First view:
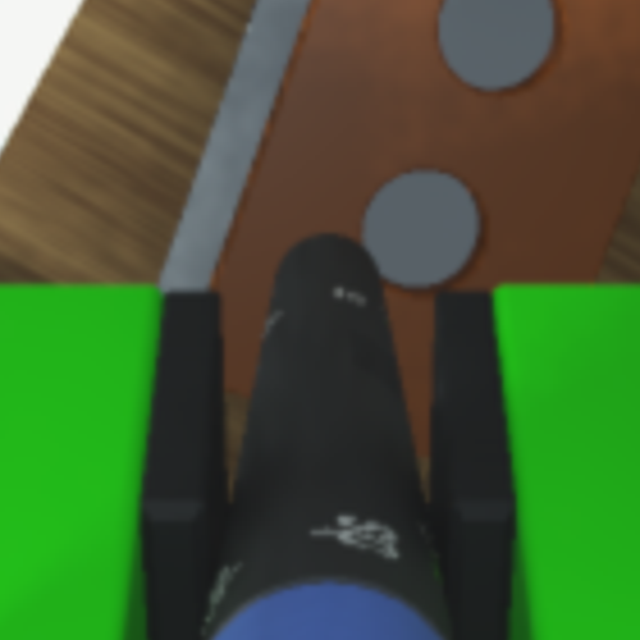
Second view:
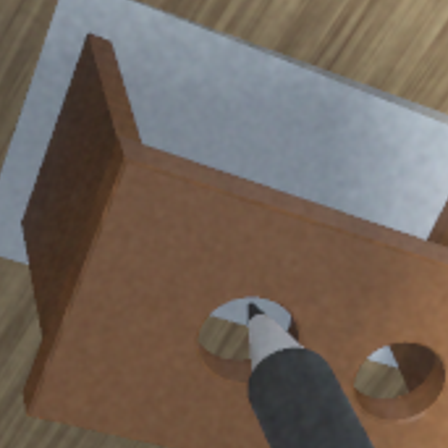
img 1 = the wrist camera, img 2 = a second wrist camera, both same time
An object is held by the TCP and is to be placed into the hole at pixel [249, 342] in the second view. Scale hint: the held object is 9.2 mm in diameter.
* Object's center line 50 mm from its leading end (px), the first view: [328, 345]
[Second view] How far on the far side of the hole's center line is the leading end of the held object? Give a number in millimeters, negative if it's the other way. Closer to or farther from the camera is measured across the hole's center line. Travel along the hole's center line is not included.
-10
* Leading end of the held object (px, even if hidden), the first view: [328, 263]
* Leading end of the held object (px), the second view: [251, 306]
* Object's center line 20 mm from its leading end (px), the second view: [296, 396]
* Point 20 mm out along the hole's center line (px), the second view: [283, 443]
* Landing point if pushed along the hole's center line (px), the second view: [238, 269]
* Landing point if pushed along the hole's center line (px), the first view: [320, 250]
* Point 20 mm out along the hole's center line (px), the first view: [454, 266]
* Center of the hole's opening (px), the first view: [424, 233]
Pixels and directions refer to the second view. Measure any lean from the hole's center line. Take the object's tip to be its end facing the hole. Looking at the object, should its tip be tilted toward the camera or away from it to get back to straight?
toward
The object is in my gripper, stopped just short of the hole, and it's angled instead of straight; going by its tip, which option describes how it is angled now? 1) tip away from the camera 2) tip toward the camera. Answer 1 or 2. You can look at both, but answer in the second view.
1
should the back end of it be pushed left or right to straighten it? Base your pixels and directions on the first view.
right
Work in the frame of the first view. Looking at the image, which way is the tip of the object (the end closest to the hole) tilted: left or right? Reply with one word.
right
